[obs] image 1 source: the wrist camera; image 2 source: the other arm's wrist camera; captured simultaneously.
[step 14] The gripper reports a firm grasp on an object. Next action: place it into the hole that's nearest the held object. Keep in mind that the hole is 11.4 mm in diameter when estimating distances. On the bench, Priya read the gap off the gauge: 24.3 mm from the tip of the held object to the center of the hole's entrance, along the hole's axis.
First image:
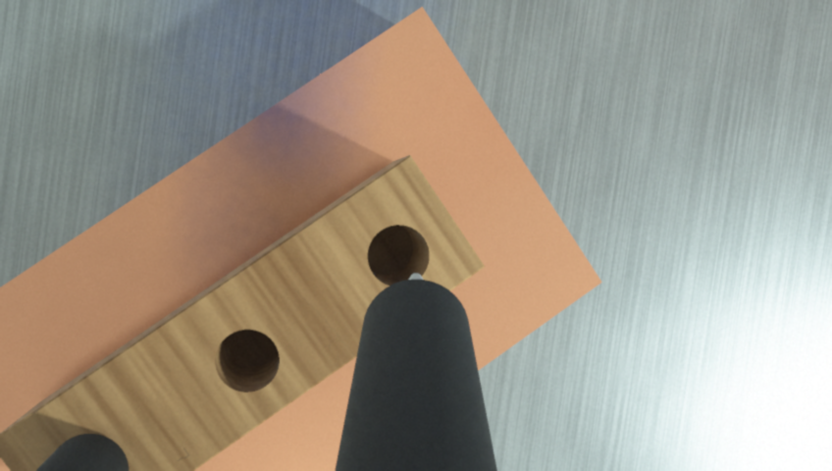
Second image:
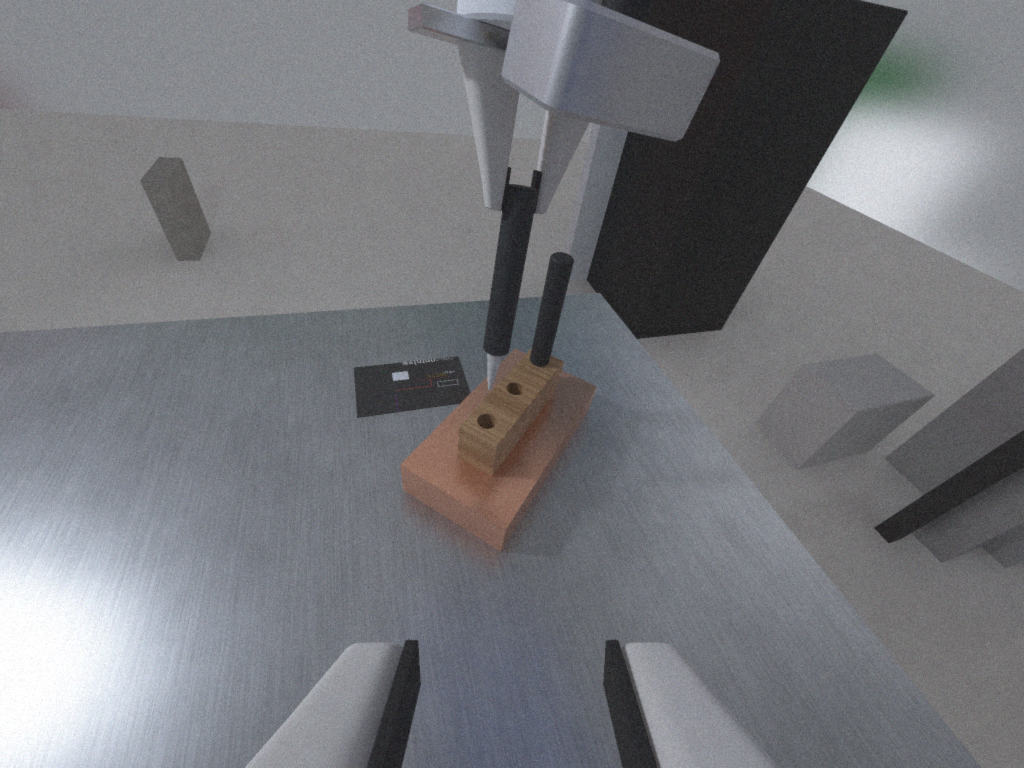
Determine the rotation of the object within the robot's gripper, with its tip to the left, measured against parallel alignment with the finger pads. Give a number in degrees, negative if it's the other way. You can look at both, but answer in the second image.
0
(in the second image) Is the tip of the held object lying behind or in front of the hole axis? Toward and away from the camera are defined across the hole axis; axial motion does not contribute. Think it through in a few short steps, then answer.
Tip at (489, 389), hole at (487, 421)
Gap along the axis ≈ 24.3 mm
Pushed straight in, it lands at (485, 418)
Its miss has a component of 2.0 px away from the viewer
Scale that way ≈ 1.32 px/mm
Offset = 2.0 / 1.32 = 1.5 mm
So: Behind
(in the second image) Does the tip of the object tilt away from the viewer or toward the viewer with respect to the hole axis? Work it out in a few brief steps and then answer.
Tip at (489, 389)
50 mm back along its center line: (503, 301)
If it were straight, that would be at (499, 311)
The difference has a component of 12.9 px away from the viewer
At about 1.21 px/mm, that's 12.9 / 1.21 = 10.7 mm
Its back end leans asin(10.7 / 50) = 12° that way, so its tip points toward the viewer
So: Toward
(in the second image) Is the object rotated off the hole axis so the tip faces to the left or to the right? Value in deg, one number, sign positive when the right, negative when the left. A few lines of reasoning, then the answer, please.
Tip at (489, 389)
50 mm back along its center line: (503, 301)
If it were straight, that would be at (499, 311)
The difference has a component of 3.4 px to the right
At about 2.16 px/mm, that's 3.4 / 2.16 = 1.6 mm
Its back end leans asin(1.6 / 50) = 2° that way, so its tip points to the left
So: -2
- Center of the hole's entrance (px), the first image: (398, 256)
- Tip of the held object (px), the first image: (416, 278)
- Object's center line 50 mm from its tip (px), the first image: (416, 418)
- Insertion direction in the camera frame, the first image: [-0.13, -0.05, 0.99]
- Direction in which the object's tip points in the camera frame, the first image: [0.00, -0.22, 0.98]
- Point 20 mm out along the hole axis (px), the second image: (490, 397)
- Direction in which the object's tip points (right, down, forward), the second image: [-0.16, 0.84, 0.52]
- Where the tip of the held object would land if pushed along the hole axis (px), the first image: (398, 265)
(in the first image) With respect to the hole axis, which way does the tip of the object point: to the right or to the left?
Right
